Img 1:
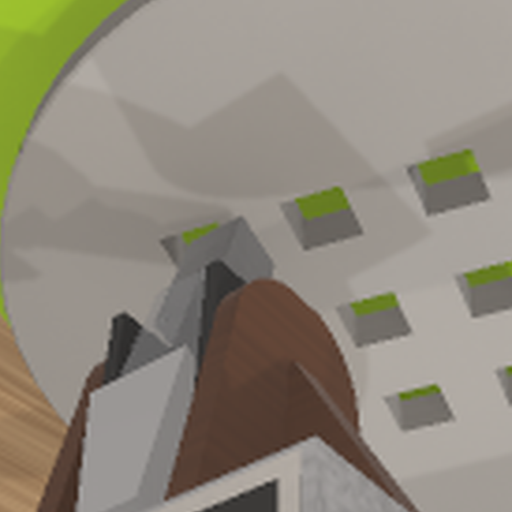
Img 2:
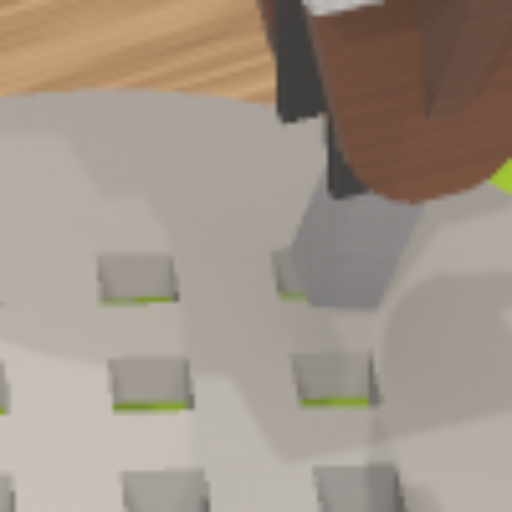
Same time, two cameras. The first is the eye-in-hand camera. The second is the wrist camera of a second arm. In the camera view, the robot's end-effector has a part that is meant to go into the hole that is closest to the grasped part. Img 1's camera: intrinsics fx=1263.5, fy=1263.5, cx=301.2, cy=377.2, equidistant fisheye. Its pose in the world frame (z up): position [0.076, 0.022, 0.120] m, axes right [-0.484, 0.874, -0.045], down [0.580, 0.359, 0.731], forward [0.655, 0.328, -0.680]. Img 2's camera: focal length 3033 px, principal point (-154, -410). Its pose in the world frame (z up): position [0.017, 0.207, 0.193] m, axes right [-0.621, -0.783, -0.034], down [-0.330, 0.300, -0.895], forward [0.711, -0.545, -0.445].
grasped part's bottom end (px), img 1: (232, 252)
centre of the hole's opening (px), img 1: (201, 253)
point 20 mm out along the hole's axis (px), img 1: (180, 397)
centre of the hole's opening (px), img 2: (313, 273)
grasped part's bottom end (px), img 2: (331, 283)
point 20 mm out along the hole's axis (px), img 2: (321, 82)
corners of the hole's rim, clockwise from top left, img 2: (269, 249), (346, 247), (357, 297), (279, 299)
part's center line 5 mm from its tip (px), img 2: (350, 239)
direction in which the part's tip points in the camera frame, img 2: [-0.25, 0.84, 0.47]
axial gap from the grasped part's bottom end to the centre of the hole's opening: 2.3 mm
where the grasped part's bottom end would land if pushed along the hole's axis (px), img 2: (330, 305)
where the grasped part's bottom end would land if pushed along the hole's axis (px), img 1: (234, 237)
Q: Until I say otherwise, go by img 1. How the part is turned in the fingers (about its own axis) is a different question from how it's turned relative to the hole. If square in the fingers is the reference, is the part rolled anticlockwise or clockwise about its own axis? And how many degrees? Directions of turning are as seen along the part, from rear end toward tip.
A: clockwise, 4 degrees
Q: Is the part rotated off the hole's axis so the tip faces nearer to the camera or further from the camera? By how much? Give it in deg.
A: further, 16 degrees
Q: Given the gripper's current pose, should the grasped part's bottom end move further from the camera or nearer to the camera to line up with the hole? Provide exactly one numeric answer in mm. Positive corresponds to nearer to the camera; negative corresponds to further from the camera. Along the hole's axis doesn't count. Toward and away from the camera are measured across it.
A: -2.9
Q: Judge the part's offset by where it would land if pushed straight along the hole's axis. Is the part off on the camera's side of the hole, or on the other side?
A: the camera's side
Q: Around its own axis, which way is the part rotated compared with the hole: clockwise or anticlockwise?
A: anticlockwise
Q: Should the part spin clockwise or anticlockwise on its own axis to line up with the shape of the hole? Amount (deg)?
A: clockwise, 10 degrees
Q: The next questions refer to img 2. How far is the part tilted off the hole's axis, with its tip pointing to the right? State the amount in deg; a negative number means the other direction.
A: -17
